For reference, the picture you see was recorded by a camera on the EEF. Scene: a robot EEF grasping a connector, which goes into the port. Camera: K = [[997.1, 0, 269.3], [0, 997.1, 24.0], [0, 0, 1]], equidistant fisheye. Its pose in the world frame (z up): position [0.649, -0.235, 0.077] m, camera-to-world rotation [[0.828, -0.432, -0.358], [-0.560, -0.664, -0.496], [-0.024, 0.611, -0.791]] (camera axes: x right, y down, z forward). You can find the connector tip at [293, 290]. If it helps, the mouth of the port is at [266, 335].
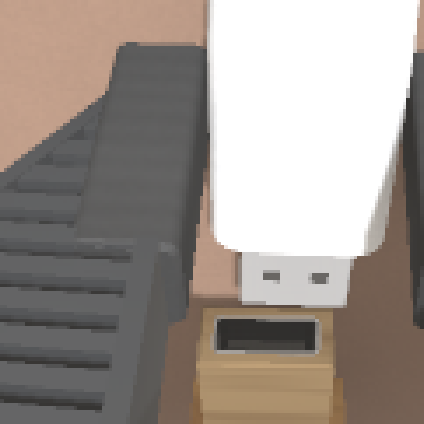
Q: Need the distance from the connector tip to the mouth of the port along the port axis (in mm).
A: 9.4

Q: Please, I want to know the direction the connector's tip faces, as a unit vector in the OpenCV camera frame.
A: [-0.02, 0.78, 0.63]

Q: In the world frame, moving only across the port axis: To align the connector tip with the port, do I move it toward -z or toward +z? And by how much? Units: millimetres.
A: 0.0 mm

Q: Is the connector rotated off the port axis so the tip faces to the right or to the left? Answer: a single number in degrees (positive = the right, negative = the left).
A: -1.6

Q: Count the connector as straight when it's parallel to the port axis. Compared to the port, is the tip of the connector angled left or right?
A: Left.

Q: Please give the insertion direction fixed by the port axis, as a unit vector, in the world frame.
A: [-0.56, -0.83, 0.00]

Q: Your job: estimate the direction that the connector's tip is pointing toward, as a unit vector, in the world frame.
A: [-0.58, -0.81, -0.02]

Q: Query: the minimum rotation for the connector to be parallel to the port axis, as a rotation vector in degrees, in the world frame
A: [-1, 1, 2]

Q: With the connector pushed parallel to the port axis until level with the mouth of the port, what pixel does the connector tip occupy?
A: [292, 336]

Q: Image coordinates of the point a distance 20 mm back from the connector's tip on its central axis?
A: [302, 175]

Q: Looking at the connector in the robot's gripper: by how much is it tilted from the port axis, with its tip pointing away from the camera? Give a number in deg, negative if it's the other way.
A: 1.4

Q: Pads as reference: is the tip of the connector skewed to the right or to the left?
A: left

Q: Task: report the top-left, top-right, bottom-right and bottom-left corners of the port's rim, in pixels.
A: [217, 318], [316, 320], [316, 352], [214, 350]

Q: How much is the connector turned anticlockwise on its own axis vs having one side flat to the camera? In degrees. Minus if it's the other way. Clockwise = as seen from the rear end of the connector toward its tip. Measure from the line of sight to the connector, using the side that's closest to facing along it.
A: 1.6

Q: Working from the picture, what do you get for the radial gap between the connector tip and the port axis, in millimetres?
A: 3.2
